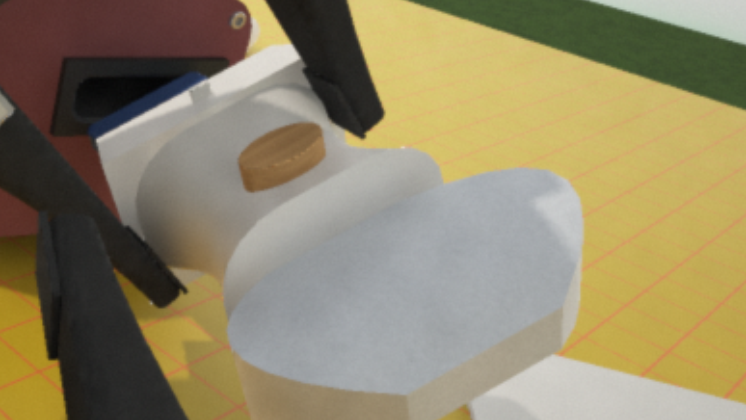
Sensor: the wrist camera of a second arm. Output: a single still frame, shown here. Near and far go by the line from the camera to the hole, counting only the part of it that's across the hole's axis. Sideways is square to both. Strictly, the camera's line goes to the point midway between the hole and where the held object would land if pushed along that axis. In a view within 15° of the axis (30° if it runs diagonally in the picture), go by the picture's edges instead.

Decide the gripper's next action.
Tilt the held part's back end 2° away from the camera, pivoting on its leading end. Roll it 29° clockwise, as seen from its back end. Move the held part 1.6 mm up in the image. Then push it straight in.
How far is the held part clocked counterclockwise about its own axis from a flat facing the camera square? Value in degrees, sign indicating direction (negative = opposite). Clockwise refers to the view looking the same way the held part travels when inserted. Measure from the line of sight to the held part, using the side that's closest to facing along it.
-29
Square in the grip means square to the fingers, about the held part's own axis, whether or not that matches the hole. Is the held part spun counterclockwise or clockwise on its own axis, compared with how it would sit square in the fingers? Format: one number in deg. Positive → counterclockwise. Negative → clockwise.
-17
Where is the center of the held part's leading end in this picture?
(143, 108)
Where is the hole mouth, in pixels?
(142, 98)
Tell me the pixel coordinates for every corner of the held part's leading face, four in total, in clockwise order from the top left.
(86, 127), (193, 70), (198, 90), (93, 146)
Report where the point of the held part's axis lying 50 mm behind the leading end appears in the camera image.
(270, 206)
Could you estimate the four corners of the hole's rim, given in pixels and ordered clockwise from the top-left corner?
(80, 78), (210, 77), (199, 116), (72, 119)
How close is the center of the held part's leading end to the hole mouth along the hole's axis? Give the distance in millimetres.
0.9 mm
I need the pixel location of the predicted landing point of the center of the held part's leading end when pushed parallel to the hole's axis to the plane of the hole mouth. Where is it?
(141, 107)
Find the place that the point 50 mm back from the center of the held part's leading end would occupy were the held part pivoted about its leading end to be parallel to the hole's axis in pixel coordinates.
(270, 216)
